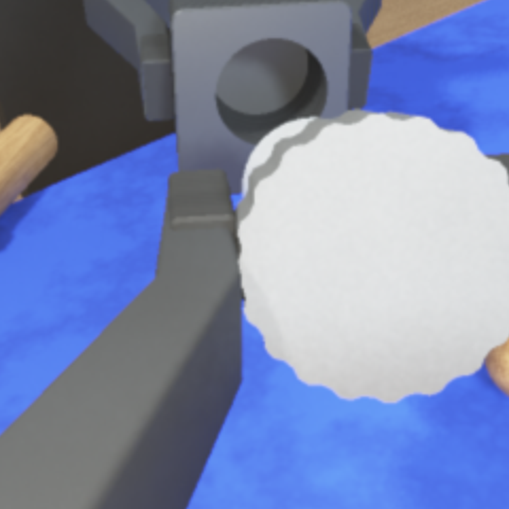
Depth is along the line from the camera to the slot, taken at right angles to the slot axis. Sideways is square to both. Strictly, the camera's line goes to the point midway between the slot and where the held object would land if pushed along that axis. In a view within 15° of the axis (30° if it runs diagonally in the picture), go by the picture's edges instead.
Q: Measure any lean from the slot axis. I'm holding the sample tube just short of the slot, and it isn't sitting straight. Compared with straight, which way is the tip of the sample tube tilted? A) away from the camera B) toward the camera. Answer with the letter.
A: A

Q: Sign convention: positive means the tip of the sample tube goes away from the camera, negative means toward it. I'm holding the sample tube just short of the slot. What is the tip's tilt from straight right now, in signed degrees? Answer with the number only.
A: 16

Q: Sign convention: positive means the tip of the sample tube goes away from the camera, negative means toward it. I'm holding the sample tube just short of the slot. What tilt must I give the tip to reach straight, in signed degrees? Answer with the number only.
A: -16

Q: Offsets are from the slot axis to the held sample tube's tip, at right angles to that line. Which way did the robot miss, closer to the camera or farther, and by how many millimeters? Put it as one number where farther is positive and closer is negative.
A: +3 mm

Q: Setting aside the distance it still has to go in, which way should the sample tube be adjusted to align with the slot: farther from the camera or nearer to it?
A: Nearer

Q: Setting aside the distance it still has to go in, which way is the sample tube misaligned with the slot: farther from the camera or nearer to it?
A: Farther
